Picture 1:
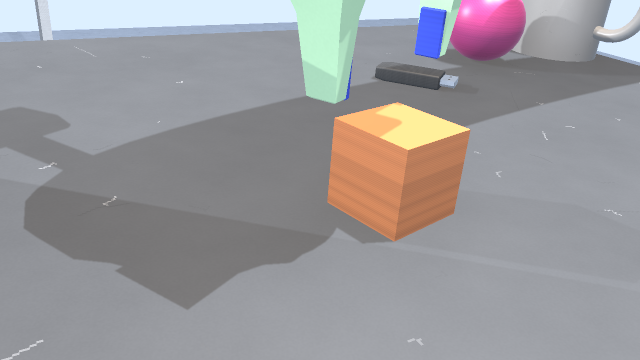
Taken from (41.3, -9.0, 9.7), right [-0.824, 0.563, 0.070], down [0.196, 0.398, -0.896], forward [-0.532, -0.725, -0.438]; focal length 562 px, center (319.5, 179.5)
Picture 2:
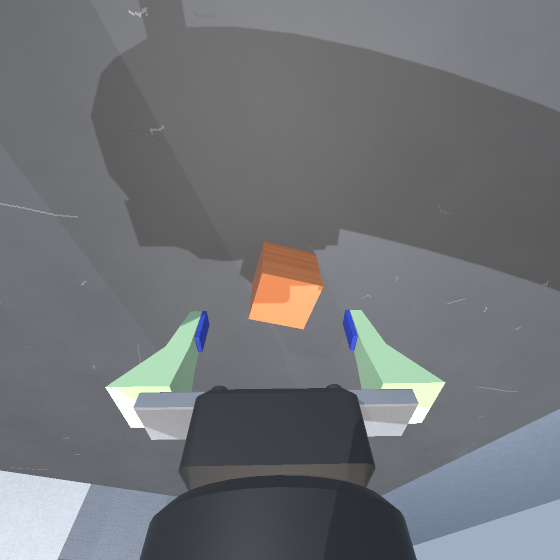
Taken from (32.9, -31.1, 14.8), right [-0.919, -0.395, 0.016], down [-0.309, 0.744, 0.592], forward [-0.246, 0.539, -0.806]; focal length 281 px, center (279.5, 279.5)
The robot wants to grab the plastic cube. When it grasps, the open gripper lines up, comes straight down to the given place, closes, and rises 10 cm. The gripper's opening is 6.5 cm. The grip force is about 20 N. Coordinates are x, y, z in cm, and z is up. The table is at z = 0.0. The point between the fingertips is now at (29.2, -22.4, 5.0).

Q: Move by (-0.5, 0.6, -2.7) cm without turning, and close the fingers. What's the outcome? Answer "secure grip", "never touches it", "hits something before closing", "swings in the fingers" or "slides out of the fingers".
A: secure grip

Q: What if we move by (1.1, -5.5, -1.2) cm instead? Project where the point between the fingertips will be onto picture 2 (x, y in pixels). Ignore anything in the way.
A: (304, 196)

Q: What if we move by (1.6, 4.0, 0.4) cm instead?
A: (219, 365)

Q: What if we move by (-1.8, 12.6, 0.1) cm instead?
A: (232, 440)

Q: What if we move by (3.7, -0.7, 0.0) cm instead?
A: (203, 281)

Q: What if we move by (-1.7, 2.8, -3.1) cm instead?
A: (283, 319)

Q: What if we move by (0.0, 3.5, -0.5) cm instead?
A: (251, 353)
